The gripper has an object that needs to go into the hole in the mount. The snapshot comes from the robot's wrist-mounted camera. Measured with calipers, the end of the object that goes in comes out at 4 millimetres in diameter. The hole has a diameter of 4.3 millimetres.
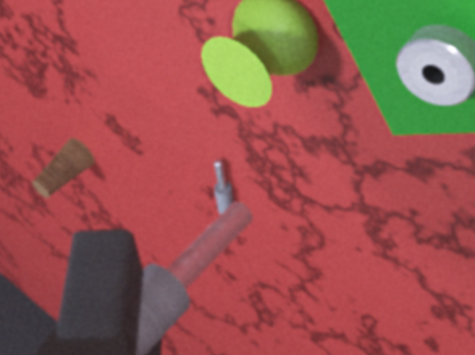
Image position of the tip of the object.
[244, 210]

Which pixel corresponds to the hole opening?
[433, 74]

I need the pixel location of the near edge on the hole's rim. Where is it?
[439, 67]

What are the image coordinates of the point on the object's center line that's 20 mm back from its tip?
[157, 297]

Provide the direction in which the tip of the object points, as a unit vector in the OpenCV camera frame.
[0.61, -0.51, 0.60]

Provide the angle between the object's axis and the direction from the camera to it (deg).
54 deg

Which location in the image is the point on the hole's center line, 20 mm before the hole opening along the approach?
[378, 148]

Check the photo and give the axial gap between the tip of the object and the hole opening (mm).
41.7 mm

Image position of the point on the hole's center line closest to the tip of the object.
[305, 244]

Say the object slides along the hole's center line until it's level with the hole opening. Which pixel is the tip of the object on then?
[377, 52]

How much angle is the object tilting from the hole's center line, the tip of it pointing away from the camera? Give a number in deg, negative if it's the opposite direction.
9

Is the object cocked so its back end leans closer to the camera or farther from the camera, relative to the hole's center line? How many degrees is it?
closer, 9 deg

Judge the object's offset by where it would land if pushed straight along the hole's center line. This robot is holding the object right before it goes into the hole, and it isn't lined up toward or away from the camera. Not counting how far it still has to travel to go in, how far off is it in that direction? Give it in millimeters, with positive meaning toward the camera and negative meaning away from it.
-3.7 mm
